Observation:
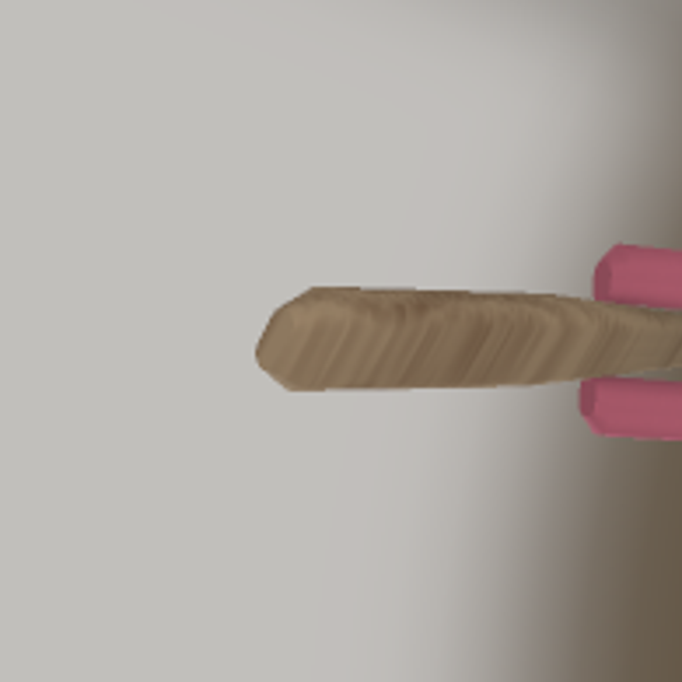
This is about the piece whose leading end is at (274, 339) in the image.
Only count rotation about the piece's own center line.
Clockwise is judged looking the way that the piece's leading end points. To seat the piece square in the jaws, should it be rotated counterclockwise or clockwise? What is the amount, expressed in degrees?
Clockwise, 30°
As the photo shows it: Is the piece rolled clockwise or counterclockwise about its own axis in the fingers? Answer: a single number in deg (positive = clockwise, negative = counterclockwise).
30
